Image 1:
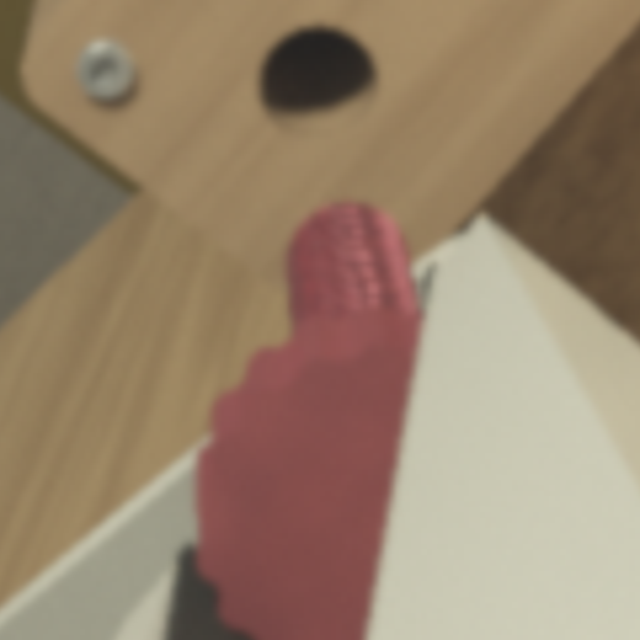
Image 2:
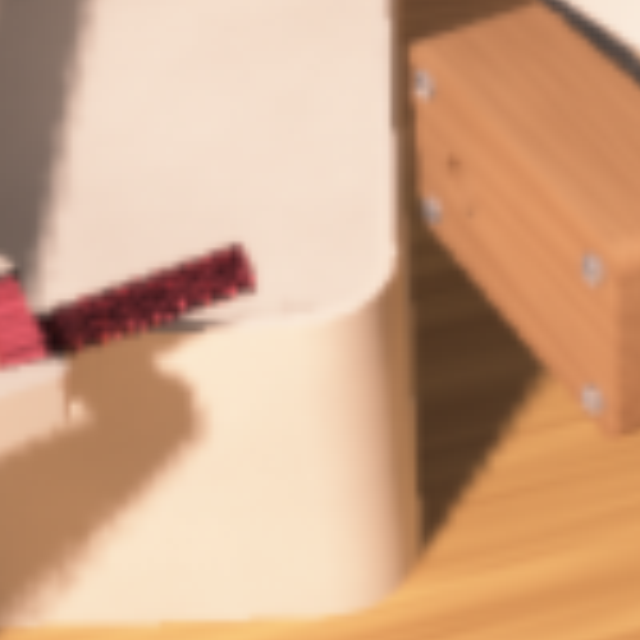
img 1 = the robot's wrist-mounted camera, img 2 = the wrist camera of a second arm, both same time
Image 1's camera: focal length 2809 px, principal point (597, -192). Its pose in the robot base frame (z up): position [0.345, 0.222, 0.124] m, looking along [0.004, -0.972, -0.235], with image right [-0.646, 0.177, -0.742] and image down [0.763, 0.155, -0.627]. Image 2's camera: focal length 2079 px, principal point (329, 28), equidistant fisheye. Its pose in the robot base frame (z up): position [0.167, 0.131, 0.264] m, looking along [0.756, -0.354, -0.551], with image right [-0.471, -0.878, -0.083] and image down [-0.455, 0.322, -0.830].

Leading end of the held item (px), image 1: (346, 257)
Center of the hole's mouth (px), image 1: (318, 83)
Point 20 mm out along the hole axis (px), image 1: (329, 169)
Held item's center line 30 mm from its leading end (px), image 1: (374, 456)
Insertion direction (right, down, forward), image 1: [-0.14, -0.20, 0.97]
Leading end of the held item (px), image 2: (246, 266)
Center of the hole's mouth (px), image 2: (461, 186)
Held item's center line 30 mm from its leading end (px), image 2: (47, 336)
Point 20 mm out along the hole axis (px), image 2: (336, 231)
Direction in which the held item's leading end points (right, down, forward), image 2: [0.91, -0.29, 0.31]
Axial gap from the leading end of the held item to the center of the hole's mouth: 34.0 mm
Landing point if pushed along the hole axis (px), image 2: (459, 190)
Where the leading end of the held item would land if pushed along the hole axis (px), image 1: (324, 96)
